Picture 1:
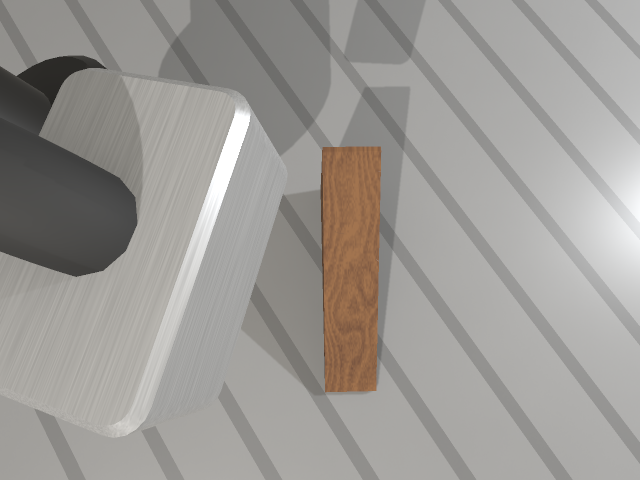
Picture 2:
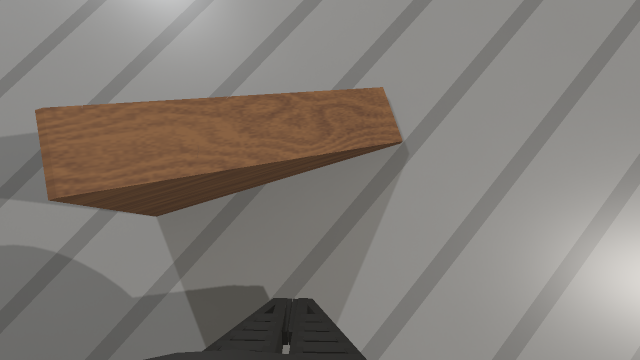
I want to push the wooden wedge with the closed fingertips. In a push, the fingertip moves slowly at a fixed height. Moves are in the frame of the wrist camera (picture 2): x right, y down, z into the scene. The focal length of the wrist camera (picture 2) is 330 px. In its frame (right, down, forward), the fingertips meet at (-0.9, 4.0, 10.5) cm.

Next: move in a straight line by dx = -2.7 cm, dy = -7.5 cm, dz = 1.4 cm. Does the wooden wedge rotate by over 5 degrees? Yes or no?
Yes

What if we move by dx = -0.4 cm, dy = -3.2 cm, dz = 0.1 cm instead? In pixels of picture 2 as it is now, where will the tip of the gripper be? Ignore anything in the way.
(281, 204)

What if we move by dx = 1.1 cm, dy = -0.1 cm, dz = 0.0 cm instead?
(328, 302)

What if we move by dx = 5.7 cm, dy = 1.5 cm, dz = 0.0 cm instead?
(471, 353)

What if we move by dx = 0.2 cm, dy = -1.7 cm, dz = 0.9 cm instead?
(301, 245)

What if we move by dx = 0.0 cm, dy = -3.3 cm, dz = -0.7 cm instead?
(291, 201)

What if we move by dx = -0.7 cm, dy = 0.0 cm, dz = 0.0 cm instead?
(271, 305)

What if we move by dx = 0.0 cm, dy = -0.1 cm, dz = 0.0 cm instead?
(293, 300)
